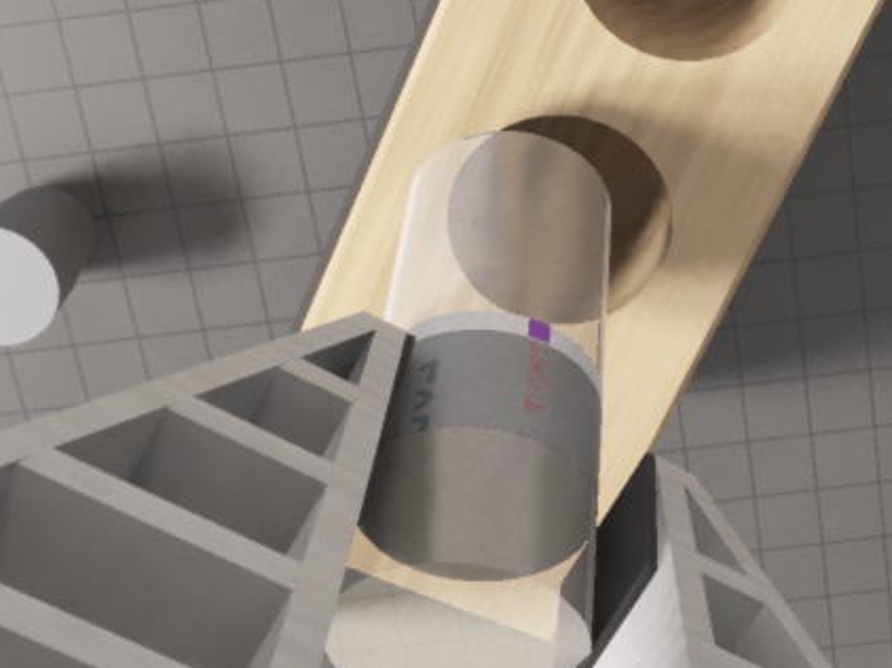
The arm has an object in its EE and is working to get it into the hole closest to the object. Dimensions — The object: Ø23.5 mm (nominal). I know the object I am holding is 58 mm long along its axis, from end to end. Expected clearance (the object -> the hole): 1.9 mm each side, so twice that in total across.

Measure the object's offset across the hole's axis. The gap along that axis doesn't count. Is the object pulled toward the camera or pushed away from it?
pulled
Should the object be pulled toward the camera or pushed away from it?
pushed
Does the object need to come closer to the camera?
No.
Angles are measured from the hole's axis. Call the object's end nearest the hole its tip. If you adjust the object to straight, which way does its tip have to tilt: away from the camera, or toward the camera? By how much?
Away from the camera, 20 degrees
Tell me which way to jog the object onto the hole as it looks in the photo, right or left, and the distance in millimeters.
Right, 6 millimeters
